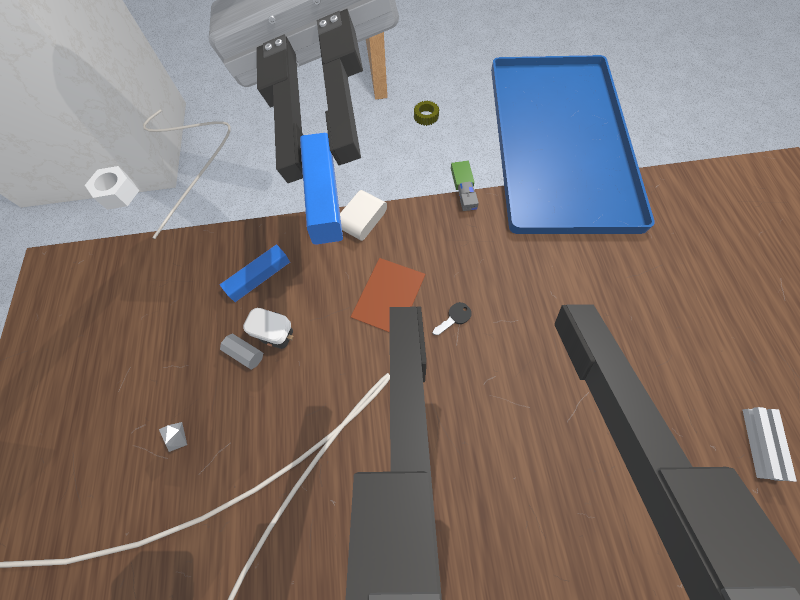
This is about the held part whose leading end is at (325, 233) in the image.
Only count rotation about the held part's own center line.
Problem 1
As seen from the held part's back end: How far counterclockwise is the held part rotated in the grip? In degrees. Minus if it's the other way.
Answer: 14.9
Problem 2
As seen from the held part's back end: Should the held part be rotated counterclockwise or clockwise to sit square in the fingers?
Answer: Clockwise
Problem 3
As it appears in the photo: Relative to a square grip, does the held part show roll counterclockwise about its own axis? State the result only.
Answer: No
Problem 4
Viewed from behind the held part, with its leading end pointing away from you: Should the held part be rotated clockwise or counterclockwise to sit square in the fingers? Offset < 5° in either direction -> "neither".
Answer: Clockwise
